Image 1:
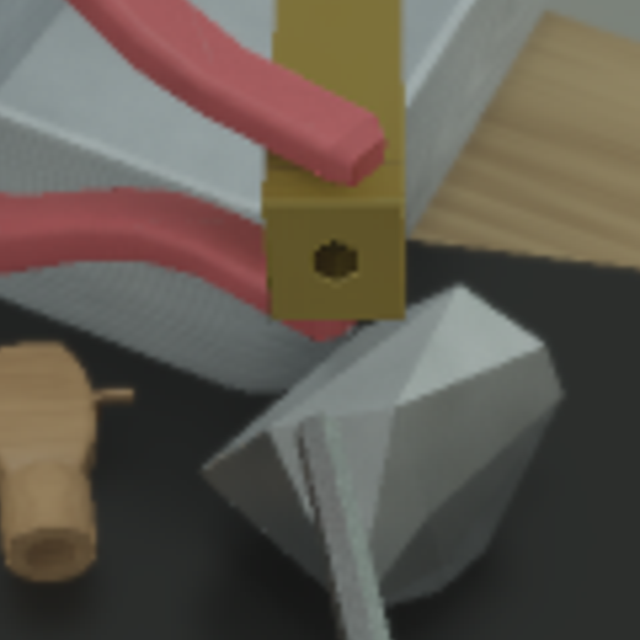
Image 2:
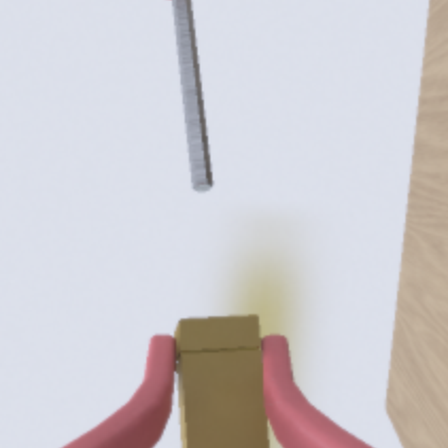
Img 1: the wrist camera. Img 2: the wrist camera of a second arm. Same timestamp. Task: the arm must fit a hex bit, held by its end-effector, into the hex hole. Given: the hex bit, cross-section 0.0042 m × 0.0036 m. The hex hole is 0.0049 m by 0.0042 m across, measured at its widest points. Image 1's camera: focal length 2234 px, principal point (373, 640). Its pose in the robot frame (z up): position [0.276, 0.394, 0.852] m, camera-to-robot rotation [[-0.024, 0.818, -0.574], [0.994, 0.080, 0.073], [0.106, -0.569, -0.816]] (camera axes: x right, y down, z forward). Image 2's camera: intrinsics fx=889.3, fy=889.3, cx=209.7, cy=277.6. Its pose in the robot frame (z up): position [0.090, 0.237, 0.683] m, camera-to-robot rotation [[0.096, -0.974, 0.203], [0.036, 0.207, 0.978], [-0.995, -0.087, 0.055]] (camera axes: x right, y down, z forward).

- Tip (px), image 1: (316, 428)
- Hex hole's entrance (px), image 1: (335, 263)
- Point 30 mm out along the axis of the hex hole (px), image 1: (329, 460)
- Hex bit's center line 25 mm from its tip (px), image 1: (359, 613)
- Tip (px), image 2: (203, 188)
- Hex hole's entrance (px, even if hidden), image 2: (214, 322)
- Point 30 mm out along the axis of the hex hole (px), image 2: (203, 172)
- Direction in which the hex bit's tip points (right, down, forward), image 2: [0.10, 0.92, -0.37]
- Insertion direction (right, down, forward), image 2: [0.07, 0.98, -0.21]
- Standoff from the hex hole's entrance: 26 mm
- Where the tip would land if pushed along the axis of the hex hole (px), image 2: (212, 321)
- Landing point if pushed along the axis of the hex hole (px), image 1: (322, 259)
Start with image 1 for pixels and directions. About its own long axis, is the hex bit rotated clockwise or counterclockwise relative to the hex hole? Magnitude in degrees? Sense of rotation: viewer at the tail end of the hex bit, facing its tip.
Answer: Unclear from this view: probably between 36° clockwise and 6° clockwise. I'd look again from closer, or from another side.
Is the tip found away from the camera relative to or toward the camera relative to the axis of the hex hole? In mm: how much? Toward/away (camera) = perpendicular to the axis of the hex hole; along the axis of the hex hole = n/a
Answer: 0 mm
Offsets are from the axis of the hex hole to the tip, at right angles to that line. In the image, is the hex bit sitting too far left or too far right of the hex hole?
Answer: Left
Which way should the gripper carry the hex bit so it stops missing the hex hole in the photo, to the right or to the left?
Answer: It should carry it to the right.
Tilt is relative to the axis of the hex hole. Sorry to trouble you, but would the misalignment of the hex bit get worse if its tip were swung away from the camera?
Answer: Yes
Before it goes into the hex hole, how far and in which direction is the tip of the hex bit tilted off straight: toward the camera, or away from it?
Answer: 2° away from the camera
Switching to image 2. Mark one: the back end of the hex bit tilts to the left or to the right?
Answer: left
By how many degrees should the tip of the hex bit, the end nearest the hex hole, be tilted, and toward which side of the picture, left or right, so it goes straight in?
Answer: 2° to the left
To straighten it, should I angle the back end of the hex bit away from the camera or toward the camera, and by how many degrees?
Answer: Toward the camera, 10 degrees
